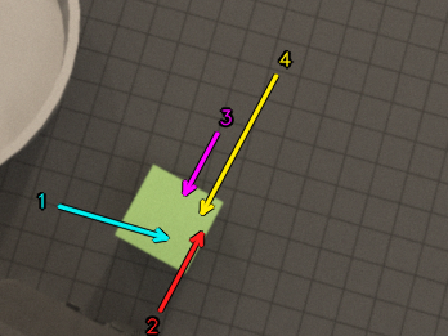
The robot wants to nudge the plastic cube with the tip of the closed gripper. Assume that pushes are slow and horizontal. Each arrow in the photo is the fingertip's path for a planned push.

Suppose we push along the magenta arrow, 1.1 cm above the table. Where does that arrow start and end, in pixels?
From (217, 133) to (185, 193)

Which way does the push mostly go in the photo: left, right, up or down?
down

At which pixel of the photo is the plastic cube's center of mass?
(170, 218)

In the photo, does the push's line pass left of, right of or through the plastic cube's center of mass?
Through it

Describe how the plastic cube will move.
It slides along with almost no turn.
